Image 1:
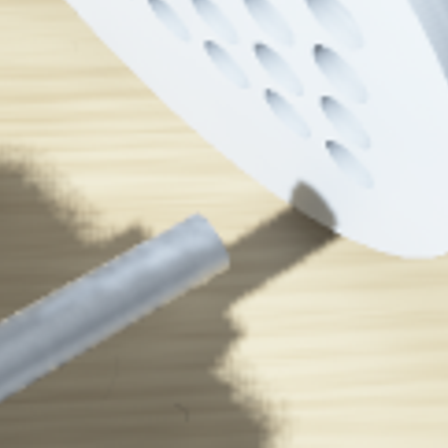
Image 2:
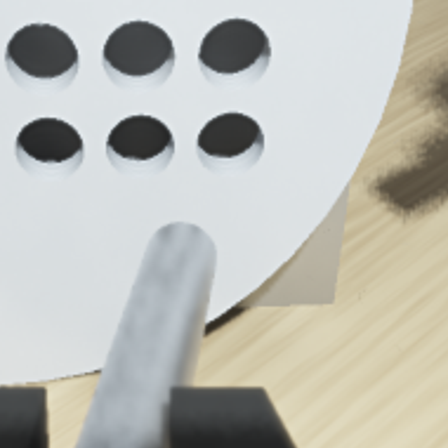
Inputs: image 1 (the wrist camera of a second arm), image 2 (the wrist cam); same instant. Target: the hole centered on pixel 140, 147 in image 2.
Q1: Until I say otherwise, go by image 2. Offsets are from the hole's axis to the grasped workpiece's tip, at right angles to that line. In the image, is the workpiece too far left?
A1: No
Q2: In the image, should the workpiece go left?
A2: Yes
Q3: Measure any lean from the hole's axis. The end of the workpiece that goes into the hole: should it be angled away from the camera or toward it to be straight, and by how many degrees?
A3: Toward the camera, 12°
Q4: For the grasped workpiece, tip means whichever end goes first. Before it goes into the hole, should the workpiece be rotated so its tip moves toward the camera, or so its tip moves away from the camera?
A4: It should be rotated so its tip moves toward the camera.
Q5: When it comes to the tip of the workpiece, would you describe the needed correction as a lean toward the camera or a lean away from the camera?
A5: Toward
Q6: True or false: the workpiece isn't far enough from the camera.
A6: False
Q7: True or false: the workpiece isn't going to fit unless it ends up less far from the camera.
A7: True
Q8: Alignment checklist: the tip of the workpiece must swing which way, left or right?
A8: left
